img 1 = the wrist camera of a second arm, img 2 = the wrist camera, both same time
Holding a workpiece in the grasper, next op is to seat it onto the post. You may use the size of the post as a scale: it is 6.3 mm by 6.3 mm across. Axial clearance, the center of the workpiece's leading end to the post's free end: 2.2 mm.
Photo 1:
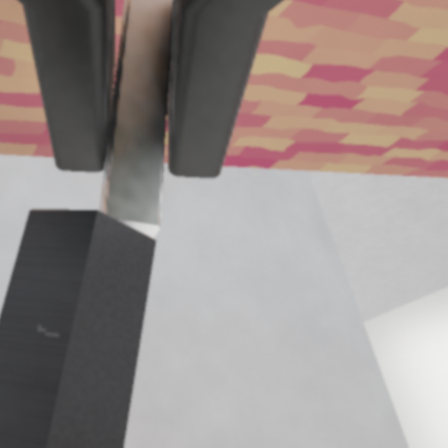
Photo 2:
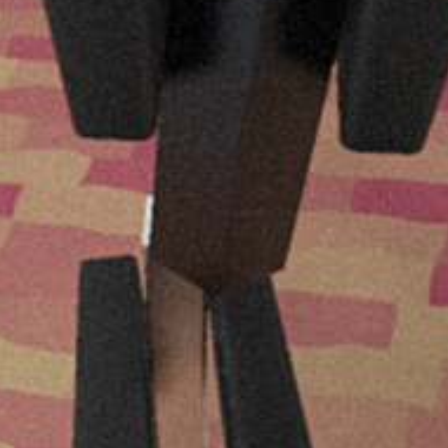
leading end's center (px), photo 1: x=89, y=236
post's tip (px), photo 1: x=126, y=232
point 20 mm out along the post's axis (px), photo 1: x=108, y=431
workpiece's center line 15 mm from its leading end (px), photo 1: x=56, y=385
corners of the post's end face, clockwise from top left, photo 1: x=102, y=216, x=160, y=226, x=148, y=246, x=95, y=237
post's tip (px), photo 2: x=176, y=221
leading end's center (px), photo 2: x=217, y=232
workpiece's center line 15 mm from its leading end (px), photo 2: x=233, y=130
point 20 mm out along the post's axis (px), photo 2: x=172, y=83
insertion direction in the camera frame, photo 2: [0.00, 0.73, 0.68]
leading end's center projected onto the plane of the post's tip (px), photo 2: x=217, y=245
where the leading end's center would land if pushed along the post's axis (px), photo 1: x=91, y=216
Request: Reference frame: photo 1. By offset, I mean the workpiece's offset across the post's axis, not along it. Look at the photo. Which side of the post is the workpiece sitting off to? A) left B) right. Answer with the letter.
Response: A
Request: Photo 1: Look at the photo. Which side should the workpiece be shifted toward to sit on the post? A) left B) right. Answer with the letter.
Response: B
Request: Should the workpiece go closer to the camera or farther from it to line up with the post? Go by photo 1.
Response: Farther
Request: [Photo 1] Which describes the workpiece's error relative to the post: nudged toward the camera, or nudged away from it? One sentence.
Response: It's nudged toward the camera.
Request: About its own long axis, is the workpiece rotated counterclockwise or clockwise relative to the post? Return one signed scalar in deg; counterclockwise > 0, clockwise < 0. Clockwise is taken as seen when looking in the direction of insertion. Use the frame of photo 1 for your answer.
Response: 31
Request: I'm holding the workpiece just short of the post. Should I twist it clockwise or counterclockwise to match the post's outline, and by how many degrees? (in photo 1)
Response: Clockwise, 31 degrees.
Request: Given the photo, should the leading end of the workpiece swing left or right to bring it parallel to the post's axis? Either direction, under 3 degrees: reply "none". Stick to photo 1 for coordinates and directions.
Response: left
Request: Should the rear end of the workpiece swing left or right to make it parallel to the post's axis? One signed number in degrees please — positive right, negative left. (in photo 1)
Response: 5
